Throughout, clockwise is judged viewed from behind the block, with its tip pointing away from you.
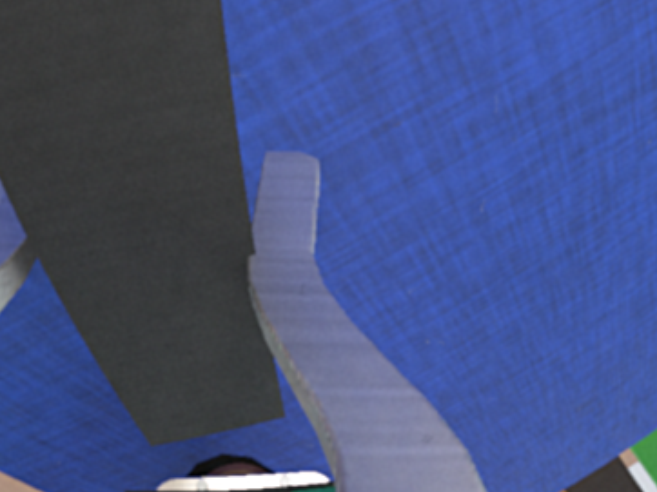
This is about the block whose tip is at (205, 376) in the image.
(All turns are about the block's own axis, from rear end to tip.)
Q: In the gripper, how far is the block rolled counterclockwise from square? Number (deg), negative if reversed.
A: 20
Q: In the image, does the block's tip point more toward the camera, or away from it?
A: away
